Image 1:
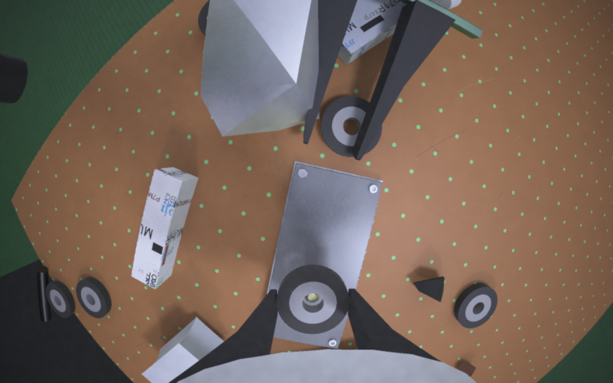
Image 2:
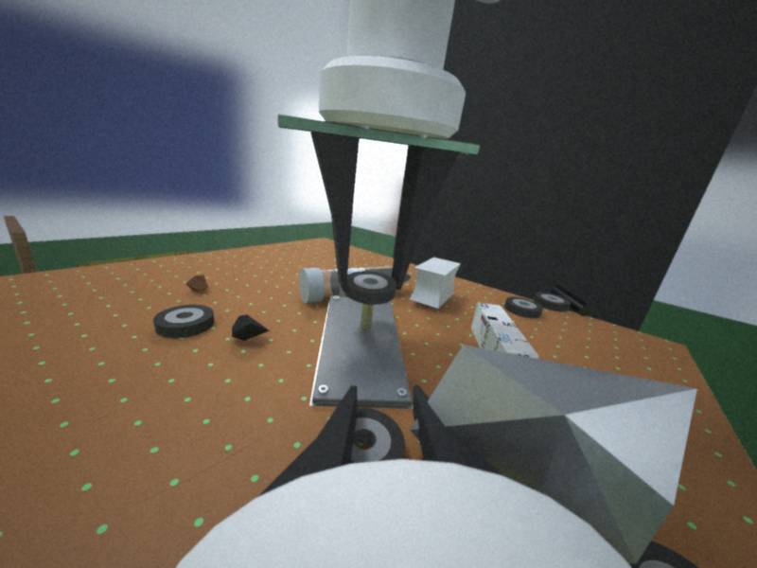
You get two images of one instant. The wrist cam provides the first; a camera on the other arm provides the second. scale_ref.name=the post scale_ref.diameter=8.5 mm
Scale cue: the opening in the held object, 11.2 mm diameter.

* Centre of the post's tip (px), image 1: [312, 297]
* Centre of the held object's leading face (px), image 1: [312, 296]
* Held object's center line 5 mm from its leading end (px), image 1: [312, 300]
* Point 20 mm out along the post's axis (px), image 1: [313, 313]
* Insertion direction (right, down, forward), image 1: [0.00, -0.05, 1.00]
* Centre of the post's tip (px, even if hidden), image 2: [369, 292]
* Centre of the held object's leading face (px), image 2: [369, 292]
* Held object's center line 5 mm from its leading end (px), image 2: [370, 286]
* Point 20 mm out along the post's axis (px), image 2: [372, 267]
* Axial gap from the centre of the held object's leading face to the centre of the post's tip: 0 mm
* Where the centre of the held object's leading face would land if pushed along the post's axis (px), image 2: [369, 292]
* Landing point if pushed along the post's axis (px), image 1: [312, 296]
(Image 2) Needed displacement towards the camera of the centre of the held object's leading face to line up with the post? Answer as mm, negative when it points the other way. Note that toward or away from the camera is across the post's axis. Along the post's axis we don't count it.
-1
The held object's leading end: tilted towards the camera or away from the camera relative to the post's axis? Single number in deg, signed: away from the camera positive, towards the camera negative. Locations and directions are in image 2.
0
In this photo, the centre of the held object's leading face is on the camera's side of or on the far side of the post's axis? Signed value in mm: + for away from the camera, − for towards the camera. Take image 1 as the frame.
0
